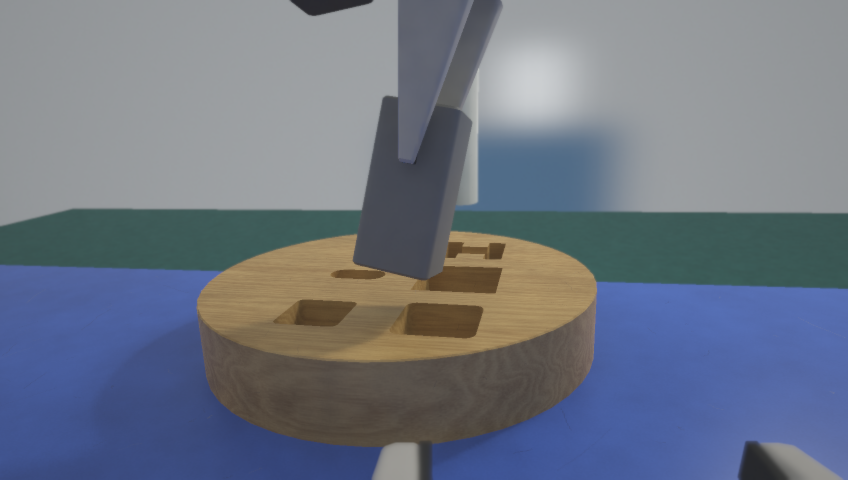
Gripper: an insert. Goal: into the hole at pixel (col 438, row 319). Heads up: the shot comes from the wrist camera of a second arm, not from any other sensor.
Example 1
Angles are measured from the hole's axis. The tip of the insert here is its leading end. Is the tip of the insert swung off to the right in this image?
No.
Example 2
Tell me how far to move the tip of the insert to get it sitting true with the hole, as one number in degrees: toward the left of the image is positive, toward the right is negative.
-13°
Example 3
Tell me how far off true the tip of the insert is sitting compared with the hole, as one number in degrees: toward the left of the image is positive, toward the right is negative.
13°
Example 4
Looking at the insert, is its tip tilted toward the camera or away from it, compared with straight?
toward
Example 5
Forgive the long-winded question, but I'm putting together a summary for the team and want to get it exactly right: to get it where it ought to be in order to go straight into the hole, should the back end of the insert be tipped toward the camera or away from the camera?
Toward
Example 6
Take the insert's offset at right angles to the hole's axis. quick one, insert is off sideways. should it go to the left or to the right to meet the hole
to the right
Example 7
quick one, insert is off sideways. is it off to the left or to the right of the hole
to the left
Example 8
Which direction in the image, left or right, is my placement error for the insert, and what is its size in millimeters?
Left, 18.2 mm
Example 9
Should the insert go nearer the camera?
Yes
